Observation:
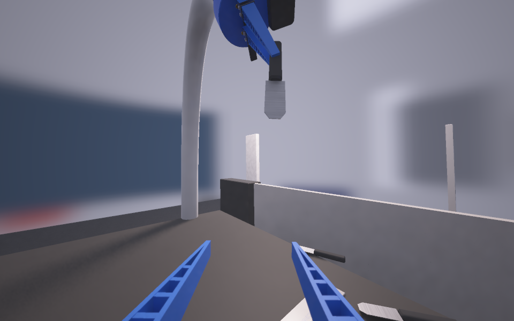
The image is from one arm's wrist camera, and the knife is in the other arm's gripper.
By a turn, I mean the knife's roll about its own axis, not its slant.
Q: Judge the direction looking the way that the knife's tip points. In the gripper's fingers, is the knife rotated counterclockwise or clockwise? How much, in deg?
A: Counterclockwise, 9°
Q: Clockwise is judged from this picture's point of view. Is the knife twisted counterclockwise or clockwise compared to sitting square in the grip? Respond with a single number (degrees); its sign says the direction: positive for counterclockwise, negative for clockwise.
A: -9
